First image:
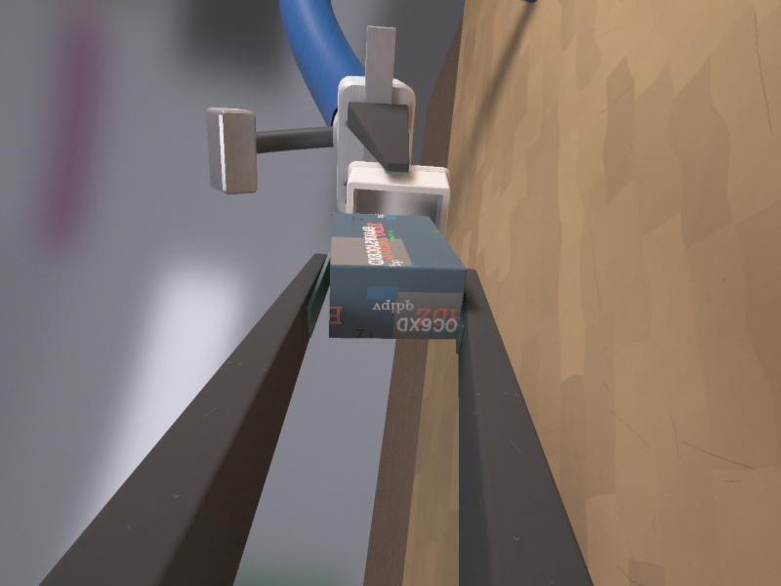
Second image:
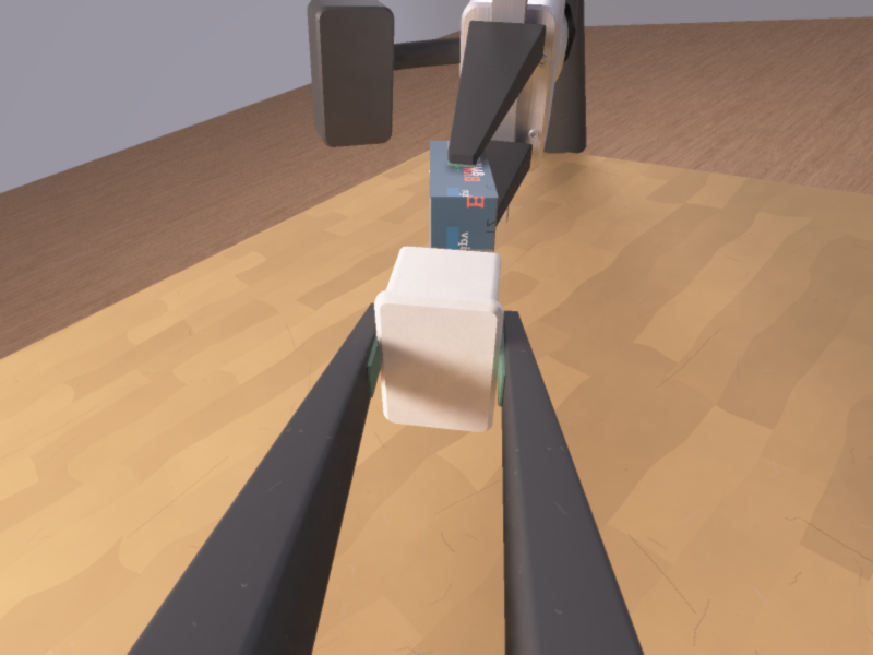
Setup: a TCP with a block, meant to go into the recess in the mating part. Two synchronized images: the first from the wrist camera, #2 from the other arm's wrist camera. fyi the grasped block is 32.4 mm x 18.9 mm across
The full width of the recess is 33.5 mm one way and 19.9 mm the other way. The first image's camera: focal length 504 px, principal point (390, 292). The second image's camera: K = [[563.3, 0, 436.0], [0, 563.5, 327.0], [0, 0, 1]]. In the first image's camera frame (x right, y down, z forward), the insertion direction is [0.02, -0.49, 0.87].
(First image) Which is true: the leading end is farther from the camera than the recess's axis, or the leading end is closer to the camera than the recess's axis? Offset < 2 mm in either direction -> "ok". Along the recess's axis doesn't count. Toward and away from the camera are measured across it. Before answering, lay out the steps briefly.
The first image: leading end at (379, 241), recess at (396, 216)
The second image: leading end at (461, 250), recess at (449, 311)
Let g be the gap along the axis, d the offset away from the first image's camera, and s the offset to the right in the first image
s ≈ -5.5 mm
In the first image it looks 8.5 mm out along the axis: 0.35 g + 0.93 d + 0.04 s = 8.5
In the second image it looks 17.9 mm out along the axis: 0.62 g + 0.1 d - 0.78 s = 17.9
Solving: g = 21.8 mm, d = 1.2 mm
=> ok
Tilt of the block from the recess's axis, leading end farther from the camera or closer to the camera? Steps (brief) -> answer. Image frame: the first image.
If it were straight, the block would be seen about 24° from end-on
It's seen about 16° from end-on
Its back end leans 24 - 16 = 8° closer to the camera, so its leading end points farther from the camera
=> Farther
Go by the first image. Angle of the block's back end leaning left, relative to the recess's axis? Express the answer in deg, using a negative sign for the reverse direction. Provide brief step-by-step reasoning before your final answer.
Leading end at (379, 241)
50 mm back along its center line: (394, 294)
If it were straight, that would be at (371, 318)
The difference has a component of 20.9 px right
At about 3.9 px/mm, that's 20.9 / 3.9 = 5.4 mm
Its back end leans asin(5.4 / 50) = 6° that way, so its leading end points left
=> -6
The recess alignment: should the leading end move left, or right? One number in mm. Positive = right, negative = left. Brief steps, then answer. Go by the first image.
Leading end at (379, 241), recess at (396, 216)
Gap along the axis ≈ 21.7 mm
Pushed straight in, it lands at (382, 218)
Its miss has a component of 14.4 px left
Scale that way ≈ 2.61 px/mm
Offset = 14.4 / 2.61 = 5.5 mm
=> 5.5
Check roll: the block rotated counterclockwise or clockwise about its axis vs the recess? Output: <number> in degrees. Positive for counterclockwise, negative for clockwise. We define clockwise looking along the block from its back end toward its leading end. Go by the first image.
0
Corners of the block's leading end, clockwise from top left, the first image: (333, 212), (428, 216), (423, 268), (332, 265)
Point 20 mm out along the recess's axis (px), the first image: (396, 237)
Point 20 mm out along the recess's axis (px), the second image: (457, 269)
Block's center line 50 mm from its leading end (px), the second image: (455, 190)
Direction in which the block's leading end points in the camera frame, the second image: [0.01, 0.55, -0.83]
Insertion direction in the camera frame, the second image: [-0.13, 0.63, -0.76]
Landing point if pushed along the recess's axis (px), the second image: (453, 294)
